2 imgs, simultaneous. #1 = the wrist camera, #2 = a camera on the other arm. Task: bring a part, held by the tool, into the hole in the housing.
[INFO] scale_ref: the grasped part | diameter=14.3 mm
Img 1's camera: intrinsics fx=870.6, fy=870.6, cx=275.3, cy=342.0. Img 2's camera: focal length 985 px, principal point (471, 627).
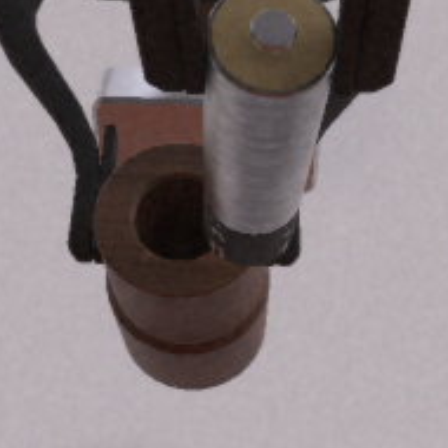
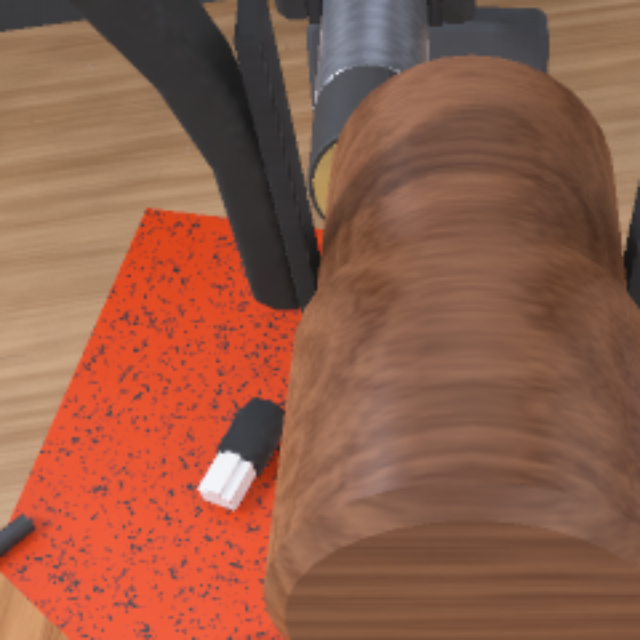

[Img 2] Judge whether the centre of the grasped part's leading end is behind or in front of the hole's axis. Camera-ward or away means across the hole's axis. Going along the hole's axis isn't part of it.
Behind
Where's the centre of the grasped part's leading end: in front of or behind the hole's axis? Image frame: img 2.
Behind
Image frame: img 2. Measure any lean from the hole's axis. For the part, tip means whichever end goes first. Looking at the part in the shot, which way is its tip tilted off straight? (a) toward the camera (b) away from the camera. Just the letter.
a
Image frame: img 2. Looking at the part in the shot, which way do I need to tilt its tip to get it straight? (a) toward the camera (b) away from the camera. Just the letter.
b
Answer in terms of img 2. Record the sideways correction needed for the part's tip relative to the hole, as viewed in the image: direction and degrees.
Left, 2°
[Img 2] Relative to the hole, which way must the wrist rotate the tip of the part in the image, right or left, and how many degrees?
Left, 2 degrees
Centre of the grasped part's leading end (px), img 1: (248, 226)
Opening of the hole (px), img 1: (180, 216)
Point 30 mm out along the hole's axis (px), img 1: (167, 117)
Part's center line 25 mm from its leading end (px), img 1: (258, 150)
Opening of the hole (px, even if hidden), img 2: (471, 194)
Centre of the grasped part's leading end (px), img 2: (370, 190)
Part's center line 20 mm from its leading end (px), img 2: (373, 95)
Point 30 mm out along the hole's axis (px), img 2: (471, 32)
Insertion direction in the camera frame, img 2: [0.00, 0.87, -0.50]
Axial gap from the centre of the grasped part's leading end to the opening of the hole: 8 mm
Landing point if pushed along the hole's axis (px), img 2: (366, 239)
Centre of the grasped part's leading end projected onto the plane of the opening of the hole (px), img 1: (248, 248)
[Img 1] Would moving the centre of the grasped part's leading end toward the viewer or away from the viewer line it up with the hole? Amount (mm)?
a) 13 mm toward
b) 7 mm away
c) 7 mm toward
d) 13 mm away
b
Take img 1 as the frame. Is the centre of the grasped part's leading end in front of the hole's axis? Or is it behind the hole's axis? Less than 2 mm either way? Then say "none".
In front
